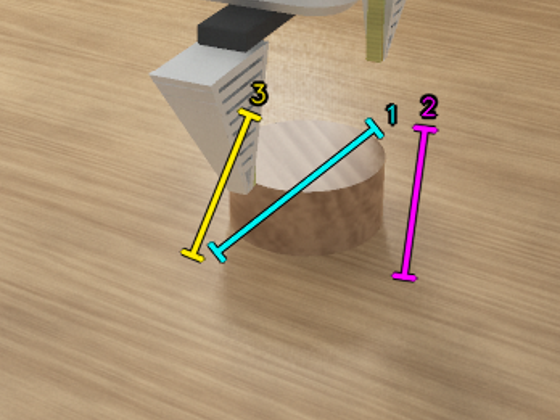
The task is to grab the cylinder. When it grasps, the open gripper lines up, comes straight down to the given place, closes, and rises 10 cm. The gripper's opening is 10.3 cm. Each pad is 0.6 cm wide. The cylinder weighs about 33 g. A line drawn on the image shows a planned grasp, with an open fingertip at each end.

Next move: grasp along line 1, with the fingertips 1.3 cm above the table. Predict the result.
It's held firmly, and lifts cleanly.
